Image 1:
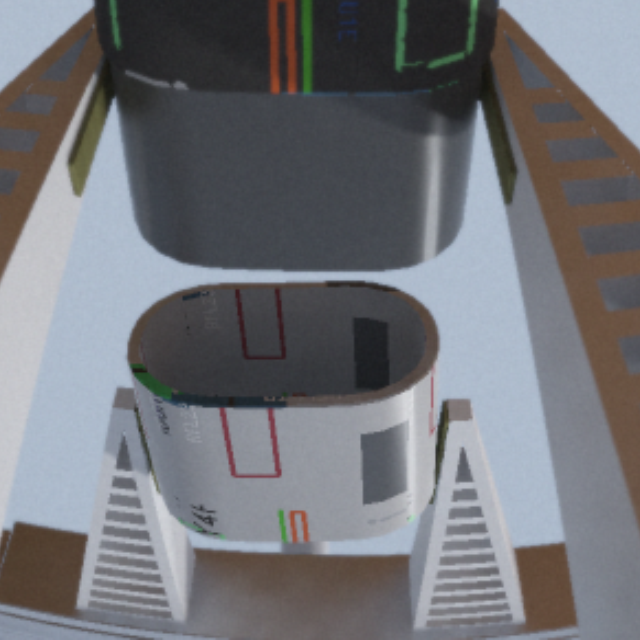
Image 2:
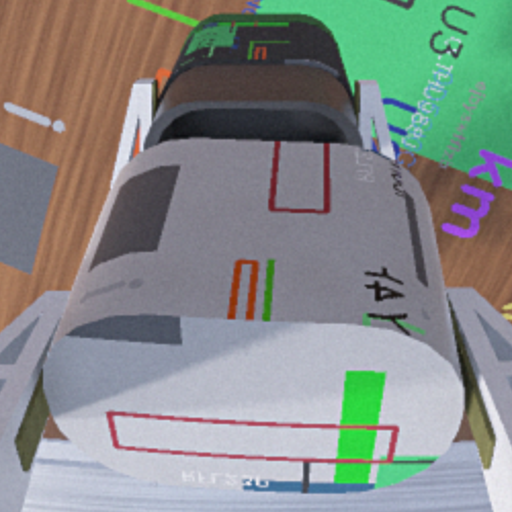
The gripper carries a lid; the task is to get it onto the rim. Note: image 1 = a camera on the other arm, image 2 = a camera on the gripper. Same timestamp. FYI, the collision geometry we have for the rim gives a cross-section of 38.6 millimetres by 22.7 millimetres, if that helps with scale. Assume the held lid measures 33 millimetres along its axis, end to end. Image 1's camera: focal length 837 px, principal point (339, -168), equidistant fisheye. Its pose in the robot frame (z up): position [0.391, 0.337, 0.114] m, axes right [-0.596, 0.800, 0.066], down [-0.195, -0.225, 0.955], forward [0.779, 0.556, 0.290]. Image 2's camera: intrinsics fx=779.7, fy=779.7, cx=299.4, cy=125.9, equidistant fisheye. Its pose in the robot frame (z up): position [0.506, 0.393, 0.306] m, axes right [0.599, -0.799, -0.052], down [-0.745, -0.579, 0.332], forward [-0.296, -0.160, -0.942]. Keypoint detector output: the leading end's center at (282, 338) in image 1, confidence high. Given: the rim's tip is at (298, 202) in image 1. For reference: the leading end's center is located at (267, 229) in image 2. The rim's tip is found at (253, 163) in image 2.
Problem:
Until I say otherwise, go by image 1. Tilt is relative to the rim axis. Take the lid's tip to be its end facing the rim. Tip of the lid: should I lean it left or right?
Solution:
Right.
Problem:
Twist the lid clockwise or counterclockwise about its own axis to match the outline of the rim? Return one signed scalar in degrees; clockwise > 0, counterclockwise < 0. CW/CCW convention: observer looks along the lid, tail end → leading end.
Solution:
-1
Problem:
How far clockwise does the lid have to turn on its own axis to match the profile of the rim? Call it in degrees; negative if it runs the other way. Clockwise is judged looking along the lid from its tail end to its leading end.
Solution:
-1
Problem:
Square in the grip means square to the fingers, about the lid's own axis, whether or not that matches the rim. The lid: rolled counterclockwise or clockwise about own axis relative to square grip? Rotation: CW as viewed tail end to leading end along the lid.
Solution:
clockwise
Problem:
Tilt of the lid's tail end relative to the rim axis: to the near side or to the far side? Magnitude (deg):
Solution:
10° to the near side
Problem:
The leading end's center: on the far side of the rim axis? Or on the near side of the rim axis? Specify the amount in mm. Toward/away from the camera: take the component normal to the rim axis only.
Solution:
2.7 mm to the far side
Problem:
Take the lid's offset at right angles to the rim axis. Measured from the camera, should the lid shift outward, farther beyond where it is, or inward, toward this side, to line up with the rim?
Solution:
Inward
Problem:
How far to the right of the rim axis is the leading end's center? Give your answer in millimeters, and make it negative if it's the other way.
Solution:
-2.6
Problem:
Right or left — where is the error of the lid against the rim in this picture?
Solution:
Left
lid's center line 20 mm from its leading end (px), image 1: (291, 428)
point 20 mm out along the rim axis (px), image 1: (300, 309)
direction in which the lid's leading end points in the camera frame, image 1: [-0.04, -0.99, -0.12]
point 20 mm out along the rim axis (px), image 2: (249, 214)
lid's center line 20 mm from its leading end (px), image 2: (258, 331)
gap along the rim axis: 29.8 mm
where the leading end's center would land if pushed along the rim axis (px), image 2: (269, 150)
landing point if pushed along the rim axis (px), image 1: (275, 188)
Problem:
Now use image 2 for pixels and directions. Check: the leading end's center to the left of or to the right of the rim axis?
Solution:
right
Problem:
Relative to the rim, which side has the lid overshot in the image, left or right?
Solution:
Right
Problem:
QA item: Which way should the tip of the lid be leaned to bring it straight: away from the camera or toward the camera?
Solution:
The tip should be leaned 10° away from the camera.
